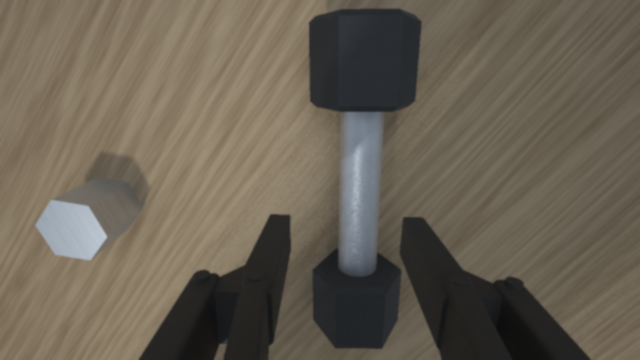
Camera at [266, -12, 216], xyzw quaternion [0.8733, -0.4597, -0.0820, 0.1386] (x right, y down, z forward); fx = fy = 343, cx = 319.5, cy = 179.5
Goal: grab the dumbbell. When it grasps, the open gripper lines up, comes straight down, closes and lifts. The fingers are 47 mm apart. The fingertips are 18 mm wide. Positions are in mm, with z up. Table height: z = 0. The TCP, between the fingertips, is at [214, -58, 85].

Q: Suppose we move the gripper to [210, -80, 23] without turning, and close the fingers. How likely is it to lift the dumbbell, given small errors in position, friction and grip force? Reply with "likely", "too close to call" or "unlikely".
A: too close to call

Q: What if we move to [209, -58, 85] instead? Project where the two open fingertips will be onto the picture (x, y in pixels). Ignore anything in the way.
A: [284, 242] and [394, 244]

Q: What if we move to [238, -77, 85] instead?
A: [358, 215] and [472, 217]

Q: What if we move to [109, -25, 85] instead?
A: [119, 356] and [214, 359]

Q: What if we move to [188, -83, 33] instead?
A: [310, 246] and [388, 248]

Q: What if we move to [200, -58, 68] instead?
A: [278, 239] and [375, 241]

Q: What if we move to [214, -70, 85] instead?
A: [313, 247] and [422, 250]

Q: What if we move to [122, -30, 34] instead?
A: [180, 281] and [255, 283]
